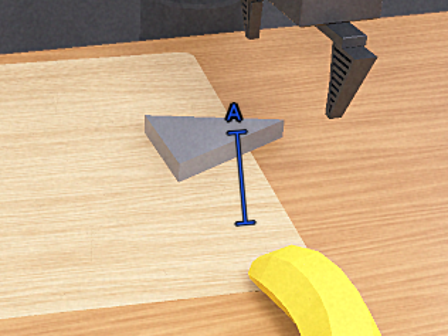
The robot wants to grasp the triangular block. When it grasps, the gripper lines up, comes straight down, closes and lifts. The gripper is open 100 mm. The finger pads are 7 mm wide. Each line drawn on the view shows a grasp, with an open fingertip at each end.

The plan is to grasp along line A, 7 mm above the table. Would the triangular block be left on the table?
Yes
